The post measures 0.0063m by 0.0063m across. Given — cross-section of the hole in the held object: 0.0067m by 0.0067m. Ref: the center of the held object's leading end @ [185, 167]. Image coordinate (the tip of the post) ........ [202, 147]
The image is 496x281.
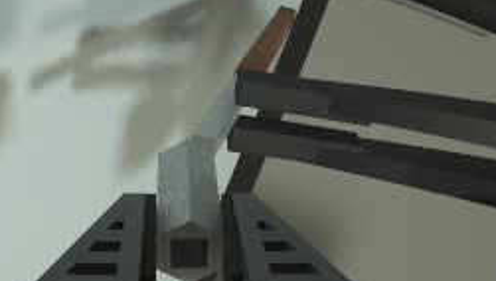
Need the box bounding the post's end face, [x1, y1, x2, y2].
[188, 133, 216, 162]
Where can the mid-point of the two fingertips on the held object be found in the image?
[188, 215]
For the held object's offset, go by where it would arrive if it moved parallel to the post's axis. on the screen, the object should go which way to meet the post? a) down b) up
a
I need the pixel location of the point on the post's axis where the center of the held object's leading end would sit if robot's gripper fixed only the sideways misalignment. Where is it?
[181, 180]
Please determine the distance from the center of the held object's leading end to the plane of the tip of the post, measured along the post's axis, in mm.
18.8 mm
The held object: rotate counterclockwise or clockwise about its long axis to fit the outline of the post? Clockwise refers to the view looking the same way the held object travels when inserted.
clockwise
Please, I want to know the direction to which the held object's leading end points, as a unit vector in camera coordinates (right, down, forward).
[0.00, -0.57, 0.82]
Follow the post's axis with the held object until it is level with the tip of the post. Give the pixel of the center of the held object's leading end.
[206, 135]
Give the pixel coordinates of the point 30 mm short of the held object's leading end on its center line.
[189, 243]
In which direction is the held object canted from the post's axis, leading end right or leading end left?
left
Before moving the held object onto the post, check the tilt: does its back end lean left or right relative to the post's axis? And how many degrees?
right, 17°
